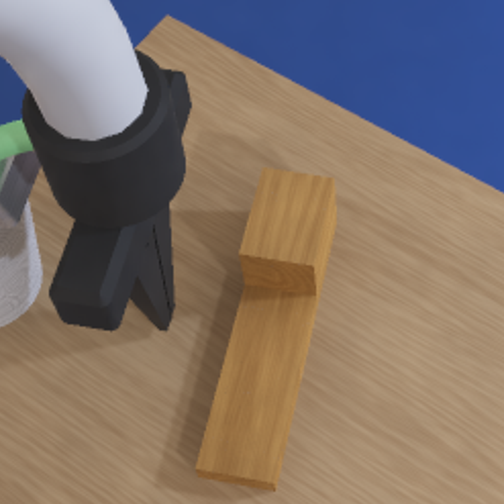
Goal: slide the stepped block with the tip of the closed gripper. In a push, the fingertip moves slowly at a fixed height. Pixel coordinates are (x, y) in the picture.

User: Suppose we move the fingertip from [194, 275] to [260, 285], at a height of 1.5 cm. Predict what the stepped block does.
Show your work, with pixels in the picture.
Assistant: In the picture, it goes mostly right.
The center of mass is at [280, 285].
The push's line passes through the center of mass.
Pushing right, through the center of mass, slides it with almost no turn.
Answer: It slides along with almost no turn.
